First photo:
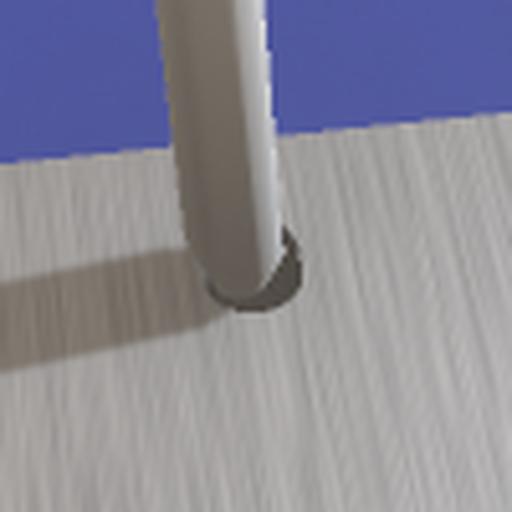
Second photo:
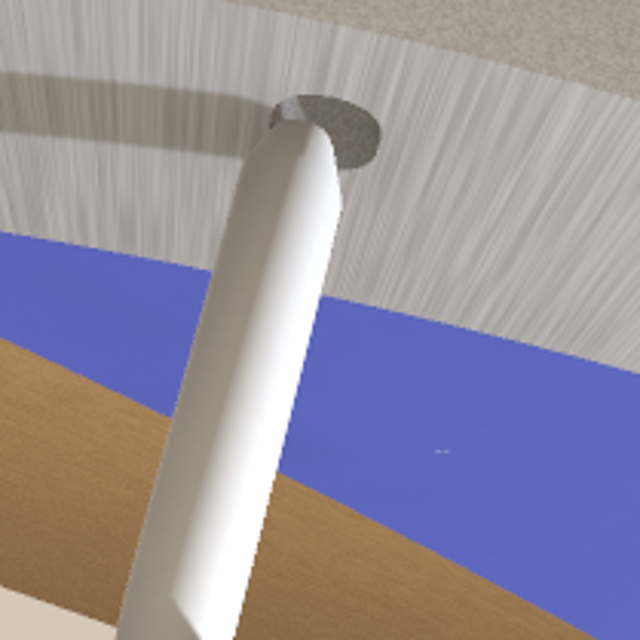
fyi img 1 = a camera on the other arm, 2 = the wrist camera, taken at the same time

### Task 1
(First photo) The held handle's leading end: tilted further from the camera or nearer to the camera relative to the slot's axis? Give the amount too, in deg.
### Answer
0 degrees
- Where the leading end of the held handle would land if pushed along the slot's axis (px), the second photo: [304, 137]
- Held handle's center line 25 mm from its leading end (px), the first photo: [214, 53]
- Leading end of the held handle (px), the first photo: [236, 274]
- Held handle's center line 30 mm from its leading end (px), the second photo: [204, 519]
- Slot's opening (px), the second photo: [324, 134]
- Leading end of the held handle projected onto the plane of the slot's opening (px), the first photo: [236, 276]

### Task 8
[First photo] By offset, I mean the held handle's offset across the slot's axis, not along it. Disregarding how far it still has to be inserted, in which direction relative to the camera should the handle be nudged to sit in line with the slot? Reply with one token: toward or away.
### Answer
away

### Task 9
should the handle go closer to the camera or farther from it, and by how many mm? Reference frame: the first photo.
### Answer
farther from the camera, 1.2 mm
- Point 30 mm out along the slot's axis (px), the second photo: [244, 520]
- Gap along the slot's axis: 0.2 mm
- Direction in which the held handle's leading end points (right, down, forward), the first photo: [-0.04, 0.69, 0.73]

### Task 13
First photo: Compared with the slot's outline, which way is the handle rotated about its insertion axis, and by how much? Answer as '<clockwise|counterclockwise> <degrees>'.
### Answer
counterclockwise 20
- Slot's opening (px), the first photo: [251, 264]
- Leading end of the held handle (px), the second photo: [304, 140]

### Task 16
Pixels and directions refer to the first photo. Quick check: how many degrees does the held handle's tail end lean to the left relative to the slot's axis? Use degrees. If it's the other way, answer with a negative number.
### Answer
2

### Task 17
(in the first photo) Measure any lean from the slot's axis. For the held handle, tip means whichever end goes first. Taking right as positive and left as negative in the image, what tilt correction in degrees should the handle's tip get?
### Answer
-2°

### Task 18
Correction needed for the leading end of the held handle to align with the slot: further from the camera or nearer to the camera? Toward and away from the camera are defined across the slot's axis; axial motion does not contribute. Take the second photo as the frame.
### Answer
Nearer

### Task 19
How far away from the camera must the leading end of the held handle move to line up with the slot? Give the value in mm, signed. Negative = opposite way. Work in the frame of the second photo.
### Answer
-1.1
